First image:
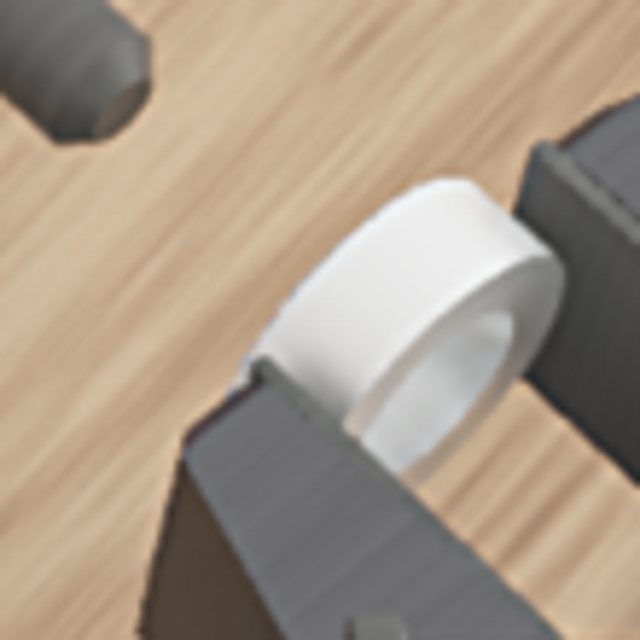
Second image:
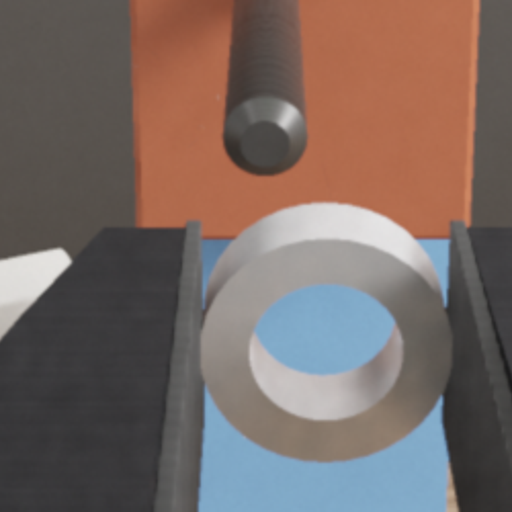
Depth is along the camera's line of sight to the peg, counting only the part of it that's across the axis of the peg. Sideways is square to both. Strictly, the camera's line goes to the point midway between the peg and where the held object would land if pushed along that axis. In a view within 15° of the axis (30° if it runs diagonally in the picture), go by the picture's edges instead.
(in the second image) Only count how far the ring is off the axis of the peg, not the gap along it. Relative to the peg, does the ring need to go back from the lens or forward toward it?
Forward toward the lens, 8.5 mm.
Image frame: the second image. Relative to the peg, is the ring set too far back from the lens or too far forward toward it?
Too far back from the lens, 8.5 mm.
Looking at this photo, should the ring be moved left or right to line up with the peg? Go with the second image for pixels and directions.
It should be moved left.
